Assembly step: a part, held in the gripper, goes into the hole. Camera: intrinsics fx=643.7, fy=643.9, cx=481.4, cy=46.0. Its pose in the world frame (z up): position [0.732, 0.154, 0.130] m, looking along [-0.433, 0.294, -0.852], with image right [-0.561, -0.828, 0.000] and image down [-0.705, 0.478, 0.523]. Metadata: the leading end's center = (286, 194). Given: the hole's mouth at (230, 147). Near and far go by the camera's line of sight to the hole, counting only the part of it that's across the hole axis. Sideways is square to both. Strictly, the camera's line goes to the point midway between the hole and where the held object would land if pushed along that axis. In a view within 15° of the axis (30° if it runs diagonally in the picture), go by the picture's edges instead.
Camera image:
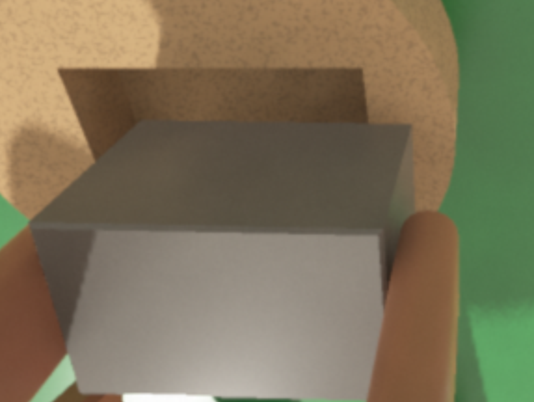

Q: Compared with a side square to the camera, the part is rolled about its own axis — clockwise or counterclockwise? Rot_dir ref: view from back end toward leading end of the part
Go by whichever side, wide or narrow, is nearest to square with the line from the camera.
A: Counterclockwise
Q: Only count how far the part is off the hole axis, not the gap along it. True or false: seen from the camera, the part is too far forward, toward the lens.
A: False
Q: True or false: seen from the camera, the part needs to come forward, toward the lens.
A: True
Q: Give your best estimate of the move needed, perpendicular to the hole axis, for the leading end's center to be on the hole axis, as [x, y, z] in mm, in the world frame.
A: [13.8, 4.9, 0.0]
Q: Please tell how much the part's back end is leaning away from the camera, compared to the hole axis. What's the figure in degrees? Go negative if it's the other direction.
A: -9
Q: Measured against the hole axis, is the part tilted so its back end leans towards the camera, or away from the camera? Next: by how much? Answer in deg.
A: Towards, 9 degrees
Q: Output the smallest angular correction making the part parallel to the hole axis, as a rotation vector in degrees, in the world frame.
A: [-4, -9, 0]
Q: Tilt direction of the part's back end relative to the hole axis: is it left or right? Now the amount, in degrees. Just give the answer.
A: Left, 6 degrees
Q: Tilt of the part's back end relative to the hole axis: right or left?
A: Left
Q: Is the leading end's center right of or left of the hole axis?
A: Right
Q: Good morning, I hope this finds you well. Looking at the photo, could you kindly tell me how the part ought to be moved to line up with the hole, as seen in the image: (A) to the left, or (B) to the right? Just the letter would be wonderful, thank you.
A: A
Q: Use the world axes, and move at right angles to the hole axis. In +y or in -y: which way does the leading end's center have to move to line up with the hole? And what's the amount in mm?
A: +y, 4.9 mm
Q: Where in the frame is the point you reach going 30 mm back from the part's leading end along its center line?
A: (231, 297)
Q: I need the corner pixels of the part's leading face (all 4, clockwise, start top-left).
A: (147, 121), (409, 125), (414, 262), (175, 257)
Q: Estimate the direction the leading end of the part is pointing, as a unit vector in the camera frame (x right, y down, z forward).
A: [0.03, -0.36, 0.93]
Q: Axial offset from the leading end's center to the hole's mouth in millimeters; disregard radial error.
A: 5.0 mm
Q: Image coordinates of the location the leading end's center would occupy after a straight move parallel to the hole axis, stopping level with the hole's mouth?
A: (292, 178)
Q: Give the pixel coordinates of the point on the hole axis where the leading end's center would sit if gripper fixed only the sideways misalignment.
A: (222, 163)
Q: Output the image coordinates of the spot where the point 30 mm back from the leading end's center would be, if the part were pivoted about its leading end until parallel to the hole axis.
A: (241, 320)
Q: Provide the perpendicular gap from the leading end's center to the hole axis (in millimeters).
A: 14.7 mm
